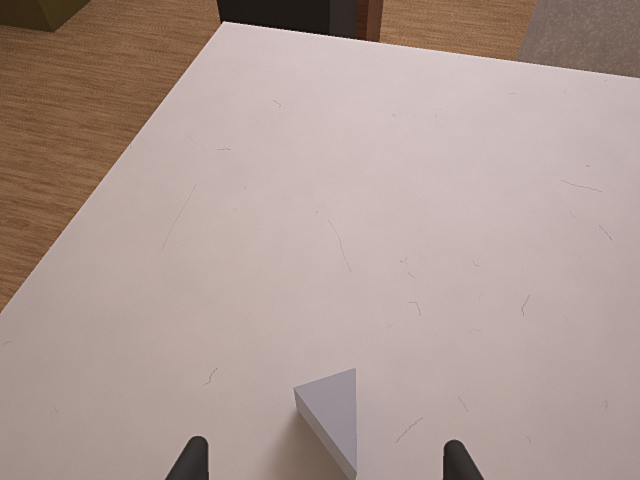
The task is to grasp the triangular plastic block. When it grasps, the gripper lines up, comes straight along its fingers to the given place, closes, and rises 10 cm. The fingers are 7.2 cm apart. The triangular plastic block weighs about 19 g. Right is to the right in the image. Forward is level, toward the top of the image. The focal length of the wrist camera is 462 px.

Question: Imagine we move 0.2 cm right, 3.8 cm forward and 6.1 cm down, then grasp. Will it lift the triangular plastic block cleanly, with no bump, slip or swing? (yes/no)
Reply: no

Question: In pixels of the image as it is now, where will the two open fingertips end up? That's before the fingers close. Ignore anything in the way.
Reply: (252, 404) and (407, 406)
